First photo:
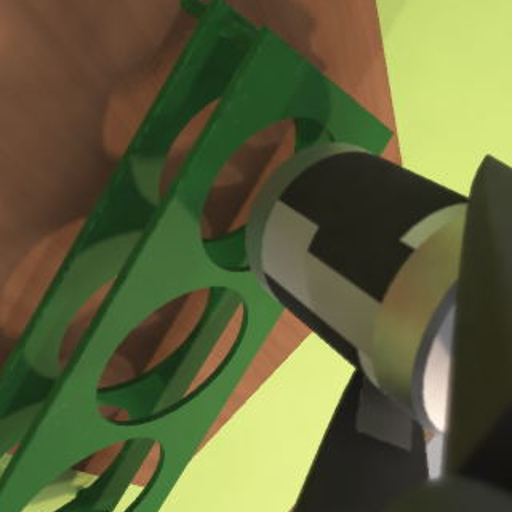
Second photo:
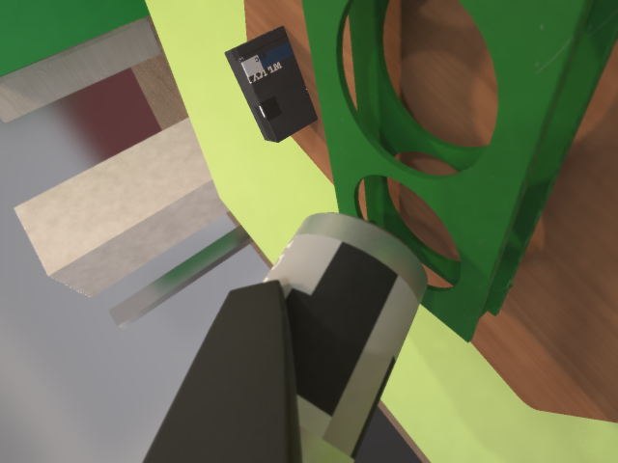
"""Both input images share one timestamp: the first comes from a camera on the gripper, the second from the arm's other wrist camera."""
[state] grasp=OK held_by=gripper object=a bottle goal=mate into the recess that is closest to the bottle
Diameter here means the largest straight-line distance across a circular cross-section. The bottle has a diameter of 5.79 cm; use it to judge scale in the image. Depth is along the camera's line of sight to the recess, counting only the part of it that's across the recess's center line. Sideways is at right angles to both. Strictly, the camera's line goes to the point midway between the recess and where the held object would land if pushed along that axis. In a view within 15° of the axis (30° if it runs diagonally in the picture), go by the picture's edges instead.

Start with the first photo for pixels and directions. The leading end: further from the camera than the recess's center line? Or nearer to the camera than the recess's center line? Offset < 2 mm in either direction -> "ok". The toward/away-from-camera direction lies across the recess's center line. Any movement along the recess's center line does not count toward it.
Further
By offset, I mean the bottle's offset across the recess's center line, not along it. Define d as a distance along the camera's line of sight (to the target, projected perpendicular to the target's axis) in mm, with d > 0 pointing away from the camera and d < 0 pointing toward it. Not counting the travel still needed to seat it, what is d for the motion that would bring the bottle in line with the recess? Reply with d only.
-4.6
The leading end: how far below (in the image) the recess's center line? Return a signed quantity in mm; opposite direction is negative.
-2.1
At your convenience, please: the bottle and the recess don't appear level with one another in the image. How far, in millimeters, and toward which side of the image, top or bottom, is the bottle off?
Toward the top, 2.1 mm
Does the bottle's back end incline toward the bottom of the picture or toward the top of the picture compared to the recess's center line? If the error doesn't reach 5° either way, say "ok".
ok
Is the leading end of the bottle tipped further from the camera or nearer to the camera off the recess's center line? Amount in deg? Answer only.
22° further
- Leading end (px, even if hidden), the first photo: [324, 226]
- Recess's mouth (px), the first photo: [276, 198]
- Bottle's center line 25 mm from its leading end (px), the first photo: [367, 253]
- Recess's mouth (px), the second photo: [401, 235]
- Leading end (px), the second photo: [362, 254]
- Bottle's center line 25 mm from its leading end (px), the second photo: [335, 304]
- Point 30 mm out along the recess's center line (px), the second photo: [348, 276]
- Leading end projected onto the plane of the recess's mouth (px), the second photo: [392, 231]
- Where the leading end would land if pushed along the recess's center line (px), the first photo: [286, 198]
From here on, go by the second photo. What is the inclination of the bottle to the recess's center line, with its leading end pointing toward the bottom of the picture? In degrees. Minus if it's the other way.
-21
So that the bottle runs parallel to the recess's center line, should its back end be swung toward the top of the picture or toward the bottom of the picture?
Up
